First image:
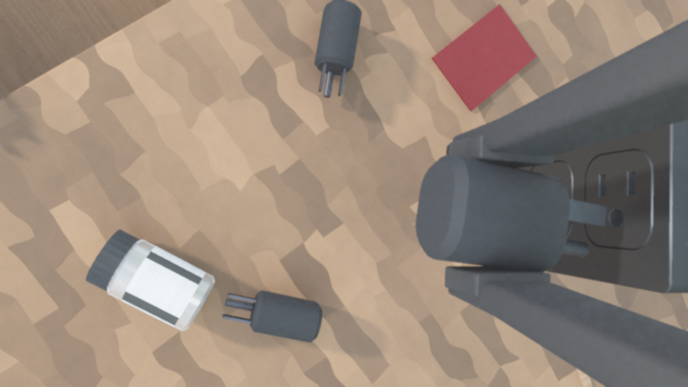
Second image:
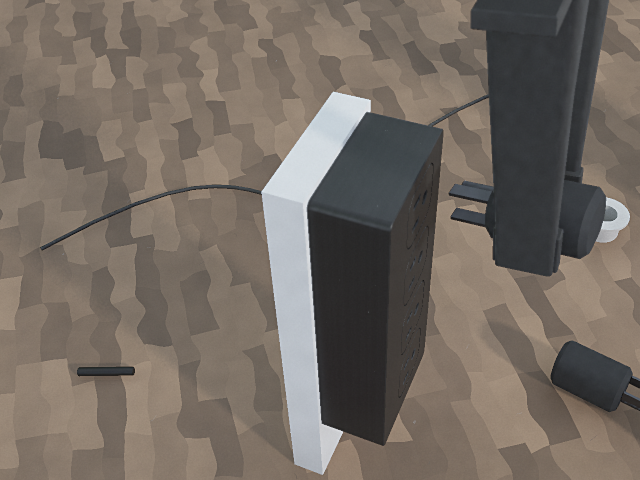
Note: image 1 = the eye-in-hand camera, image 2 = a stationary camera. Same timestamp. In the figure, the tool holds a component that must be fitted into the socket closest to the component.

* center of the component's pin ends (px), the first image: (586, 231)
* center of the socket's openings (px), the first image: (615, 199)
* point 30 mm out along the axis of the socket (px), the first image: (535, 195)
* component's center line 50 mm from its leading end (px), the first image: (456, 209)
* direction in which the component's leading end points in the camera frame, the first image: [0.92, 0.16, 0.35]
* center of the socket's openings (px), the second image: (420, 206)
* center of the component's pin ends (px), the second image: (457, 194)
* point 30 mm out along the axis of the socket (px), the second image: (490, 224)
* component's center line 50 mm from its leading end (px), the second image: (576, 220)
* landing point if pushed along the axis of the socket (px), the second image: (428, 186)
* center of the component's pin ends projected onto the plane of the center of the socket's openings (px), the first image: (619, 232)
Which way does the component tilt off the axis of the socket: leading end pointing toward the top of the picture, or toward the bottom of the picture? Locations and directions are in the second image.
down
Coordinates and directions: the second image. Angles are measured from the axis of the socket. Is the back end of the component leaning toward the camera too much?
Yes
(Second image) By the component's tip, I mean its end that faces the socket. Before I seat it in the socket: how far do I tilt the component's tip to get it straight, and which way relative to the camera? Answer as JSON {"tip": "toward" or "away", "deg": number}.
{"tip": "toward", "deg": 10}
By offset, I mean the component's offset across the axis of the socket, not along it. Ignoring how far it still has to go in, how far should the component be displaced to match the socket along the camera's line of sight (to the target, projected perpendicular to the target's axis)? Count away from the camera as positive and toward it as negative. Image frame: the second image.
-6.8 mm
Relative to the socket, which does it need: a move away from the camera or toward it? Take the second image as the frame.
toward
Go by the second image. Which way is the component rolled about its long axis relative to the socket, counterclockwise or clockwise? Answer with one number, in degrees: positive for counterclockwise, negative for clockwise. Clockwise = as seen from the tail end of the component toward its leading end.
-1
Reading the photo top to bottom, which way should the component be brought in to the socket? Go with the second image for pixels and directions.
Toward the bottom
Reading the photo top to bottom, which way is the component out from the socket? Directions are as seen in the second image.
Toward the top
